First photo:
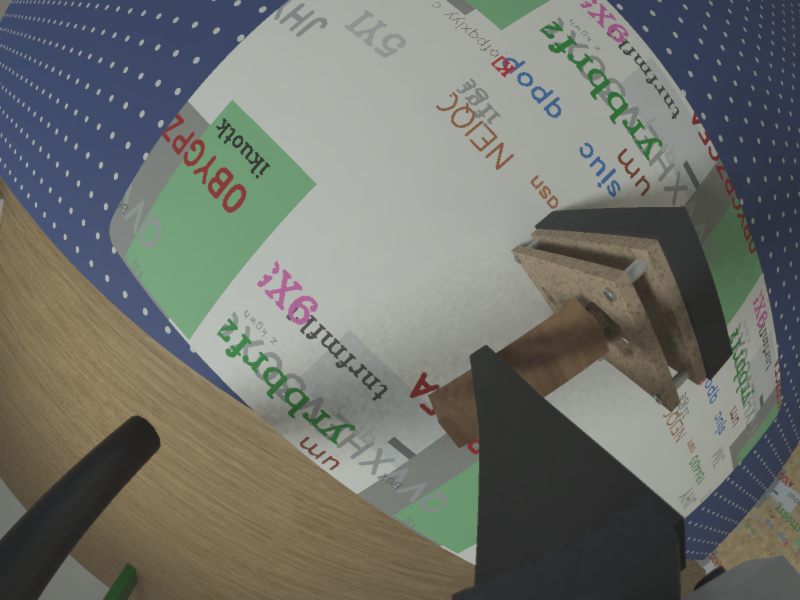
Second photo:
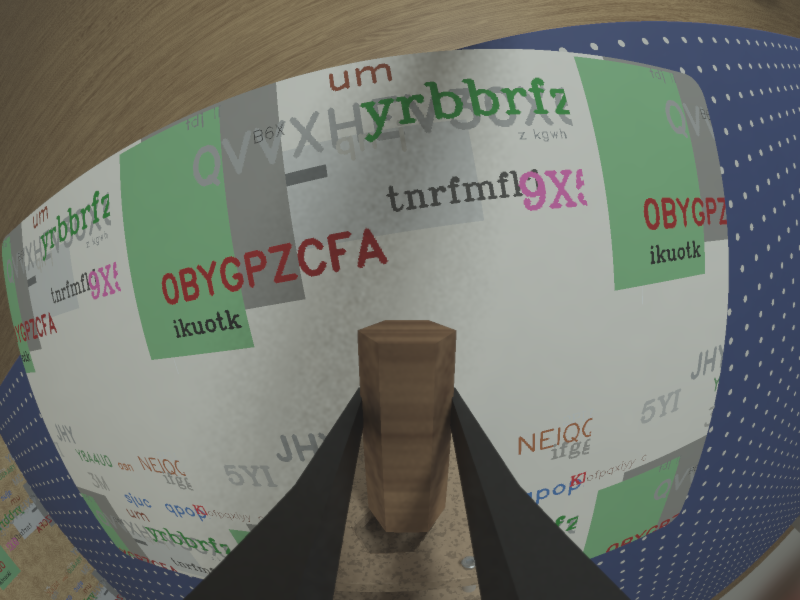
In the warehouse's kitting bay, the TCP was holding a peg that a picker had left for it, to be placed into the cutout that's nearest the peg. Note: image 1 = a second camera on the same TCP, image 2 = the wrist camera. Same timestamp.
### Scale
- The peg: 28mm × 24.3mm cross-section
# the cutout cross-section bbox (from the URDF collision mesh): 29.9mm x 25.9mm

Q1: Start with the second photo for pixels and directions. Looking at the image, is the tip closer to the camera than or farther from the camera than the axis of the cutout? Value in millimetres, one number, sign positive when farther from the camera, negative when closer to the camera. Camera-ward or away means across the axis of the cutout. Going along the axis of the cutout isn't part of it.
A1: 2.3

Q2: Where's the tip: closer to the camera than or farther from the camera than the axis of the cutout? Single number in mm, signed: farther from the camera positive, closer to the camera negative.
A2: 2.3

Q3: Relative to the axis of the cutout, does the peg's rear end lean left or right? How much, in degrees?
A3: 6 degrees right

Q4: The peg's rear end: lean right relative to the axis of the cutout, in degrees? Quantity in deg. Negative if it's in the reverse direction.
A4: 6

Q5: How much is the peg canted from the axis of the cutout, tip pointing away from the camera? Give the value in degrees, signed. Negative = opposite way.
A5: 1

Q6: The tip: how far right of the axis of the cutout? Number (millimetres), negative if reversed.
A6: 6.3

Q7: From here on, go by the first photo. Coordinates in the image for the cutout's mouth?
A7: (608,330)

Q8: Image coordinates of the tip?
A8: (588,327)

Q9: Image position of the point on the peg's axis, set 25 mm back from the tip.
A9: (538,362)

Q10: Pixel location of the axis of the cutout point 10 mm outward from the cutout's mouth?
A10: (590,346)

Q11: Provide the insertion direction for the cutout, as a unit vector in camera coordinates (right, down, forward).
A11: [0.77, -0.62, -0.15]

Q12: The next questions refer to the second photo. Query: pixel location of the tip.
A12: (406,508)

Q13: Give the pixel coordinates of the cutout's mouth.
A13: (392,525)

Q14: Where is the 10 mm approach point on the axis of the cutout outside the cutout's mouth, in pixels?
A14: (389,507)

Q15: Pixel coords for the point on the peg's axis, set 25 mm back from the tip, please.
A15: (406,456)

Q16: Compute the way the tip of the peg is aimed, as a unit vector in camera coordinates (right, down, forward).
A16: [0.00, 0.98, 0.19]

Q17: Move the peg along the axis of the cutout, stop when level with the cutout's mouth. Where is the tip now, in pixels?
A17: (408,518)

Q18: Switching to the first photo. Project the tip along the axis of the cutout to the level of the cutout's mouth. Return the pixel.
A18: (598,317)

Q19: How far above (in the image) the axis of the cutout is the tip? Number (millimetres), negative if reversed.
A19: 6.6
